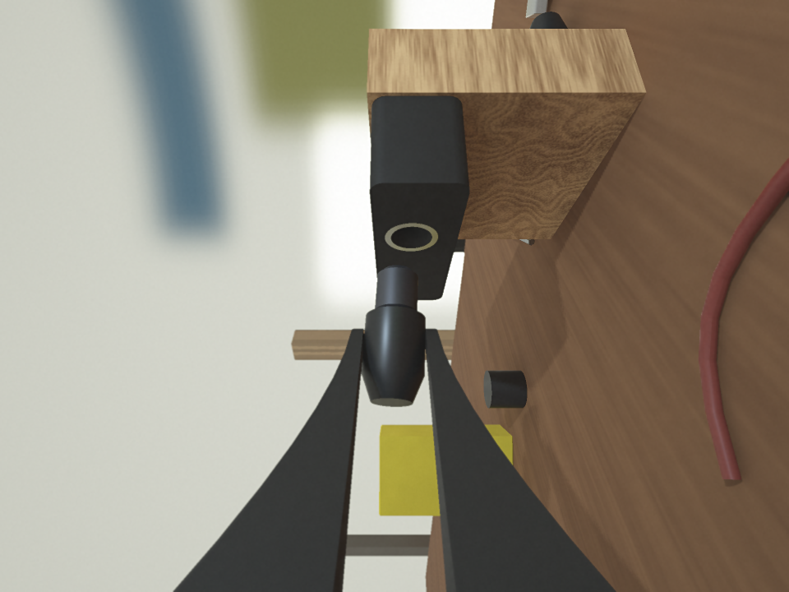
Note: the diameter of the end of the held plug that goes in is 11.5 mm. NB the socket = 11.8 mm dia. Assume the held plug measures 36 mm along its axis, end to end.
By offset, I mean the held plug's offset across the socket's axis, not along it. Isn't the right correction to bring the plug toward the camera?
Yes
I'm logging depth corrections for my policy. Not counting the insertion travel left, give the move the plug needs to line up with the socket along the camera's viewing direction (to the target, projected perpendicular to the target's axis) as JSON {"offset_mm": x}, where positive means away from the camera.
{"offset_mm": -2}
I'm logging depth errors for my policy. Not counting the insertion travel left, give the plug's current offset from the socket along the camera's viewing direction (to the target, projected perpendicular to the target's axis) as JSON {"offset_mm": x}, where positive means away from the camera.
{"offset_mm": 2}
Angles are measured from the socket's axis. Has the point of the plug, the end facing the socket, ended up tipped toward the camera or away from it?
Away from it
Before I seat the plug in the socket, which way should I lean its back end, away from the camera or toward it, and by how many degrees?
Away from the camera, by 1.8 degrees.
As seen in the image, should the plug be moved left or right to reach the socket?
Right
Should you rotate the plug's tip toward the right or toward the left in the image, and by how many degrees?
Toward the left, 2.6°
